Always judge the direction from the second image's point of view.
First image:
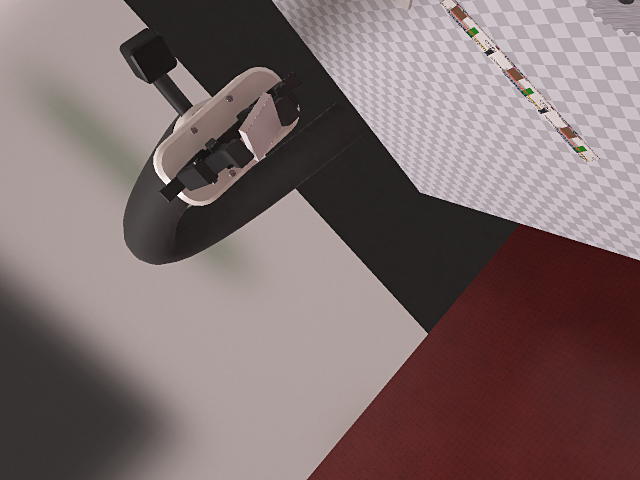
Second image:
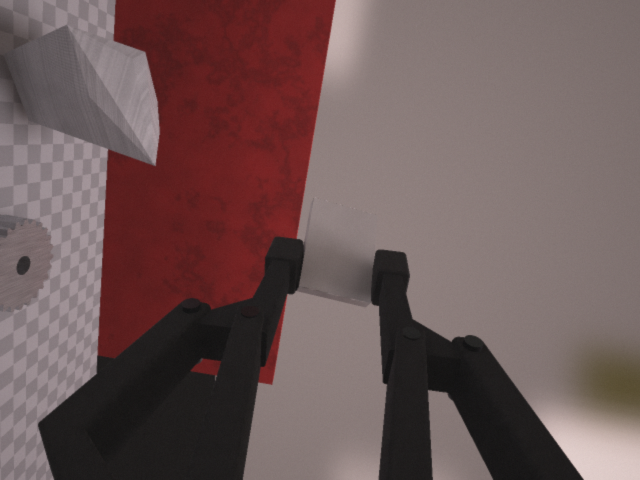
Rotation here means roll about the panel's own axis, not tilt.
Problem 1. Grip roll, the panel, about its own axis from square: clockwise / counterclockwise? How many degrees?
clockwise, 15 degrees
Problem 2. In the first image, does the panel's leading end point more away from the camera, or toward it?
toward
